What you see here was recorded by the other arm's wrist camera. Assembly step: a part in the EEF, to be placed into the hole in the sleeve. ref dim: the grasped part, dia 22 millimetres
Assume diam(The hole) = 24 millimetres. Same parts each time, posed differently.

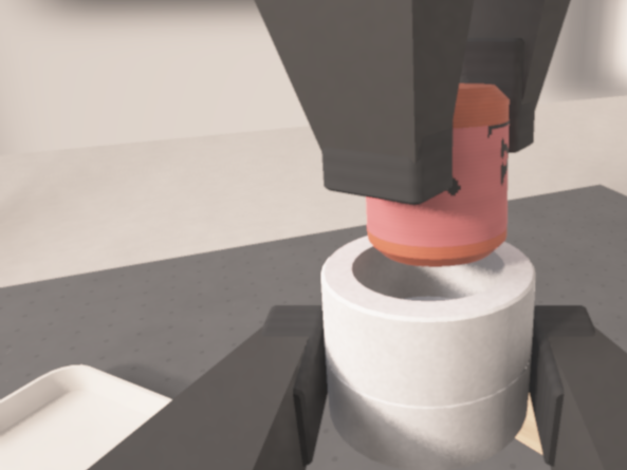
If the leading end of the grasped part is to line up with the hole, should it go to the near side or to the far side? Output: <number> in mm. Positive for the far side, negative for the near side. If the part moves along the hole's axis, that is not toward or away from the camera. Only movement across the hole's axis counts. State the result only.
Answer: -2.6
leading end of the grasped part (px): x=437, y=245

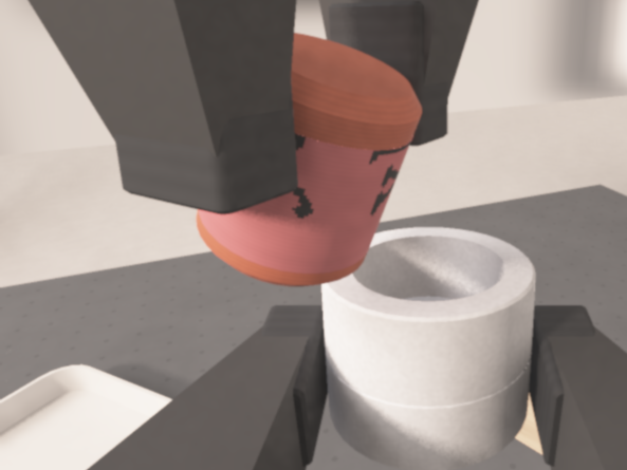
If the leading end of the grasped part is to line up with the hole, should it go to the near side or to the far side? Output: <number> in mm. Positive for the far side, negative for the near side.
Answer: 8.3
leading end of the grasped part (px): x=282, y=240

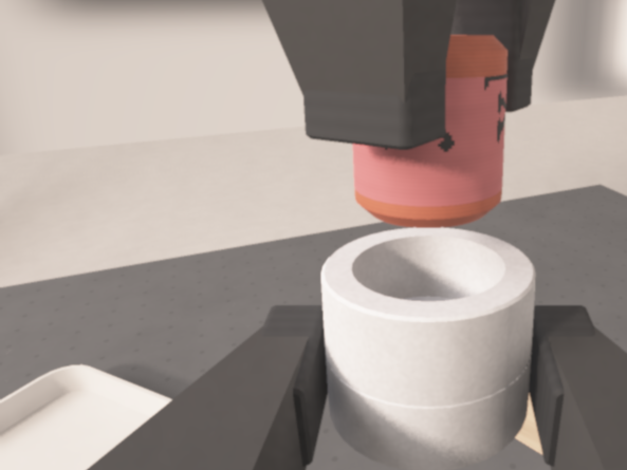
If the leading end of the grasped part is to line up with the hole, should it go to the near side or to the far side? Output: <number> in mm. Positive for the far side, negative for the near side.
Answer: 0.0
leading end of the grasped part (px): x=428, y=207

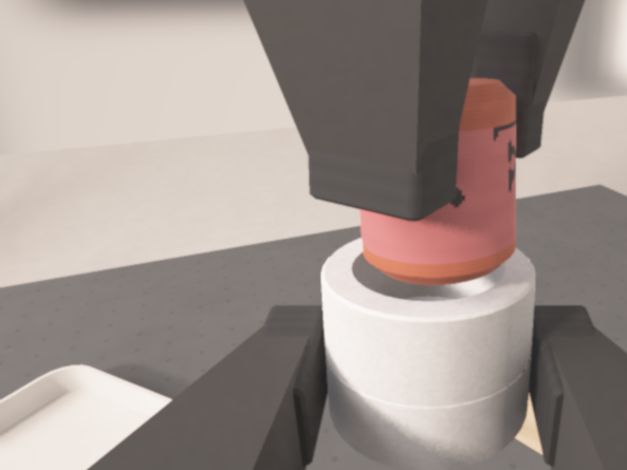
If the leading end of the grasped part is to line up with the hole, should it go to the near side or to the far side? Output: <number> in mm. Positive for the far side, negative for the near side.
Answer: 4.9
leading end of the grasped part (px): x=439, y=258

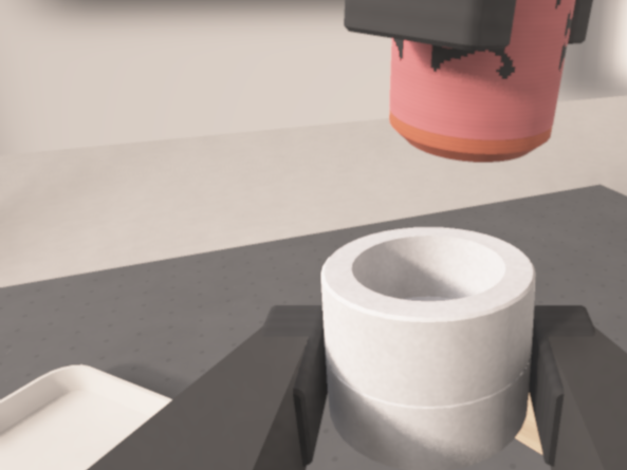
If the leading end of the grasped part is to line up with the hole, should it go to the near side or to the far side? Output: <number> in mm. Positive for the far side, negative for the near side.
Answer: 4.3
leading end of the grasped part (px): x=468, y=136

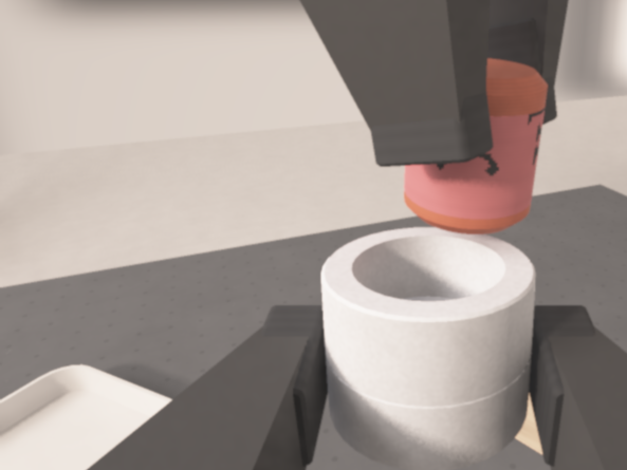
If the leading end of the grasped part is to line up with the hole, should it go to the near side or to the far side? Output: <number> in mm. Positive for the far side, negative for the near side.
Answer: -12.4
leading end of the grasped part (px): x=465, y=210

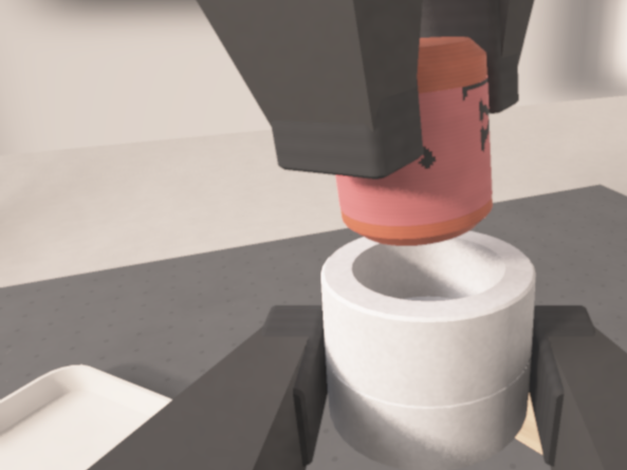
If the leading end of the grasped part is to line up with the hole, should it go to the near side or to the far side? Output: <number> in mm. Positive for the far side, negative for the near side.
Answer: 2.8
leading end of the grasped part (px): x=418, y=219

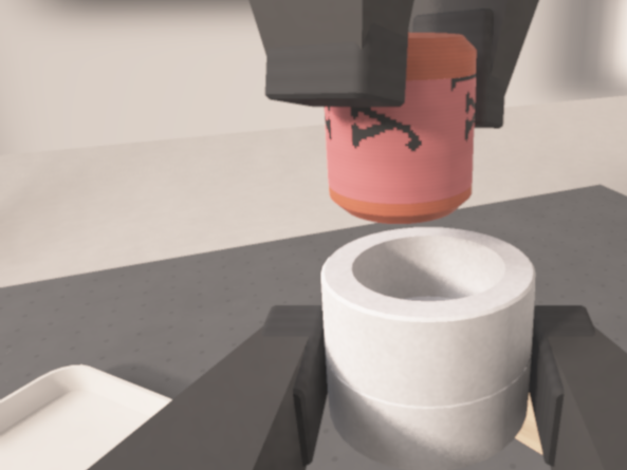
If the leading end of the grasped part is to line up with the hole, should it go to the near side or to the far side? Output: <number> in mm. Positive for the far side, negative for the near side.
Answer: -2.5
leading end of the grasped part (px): x=401, y=201
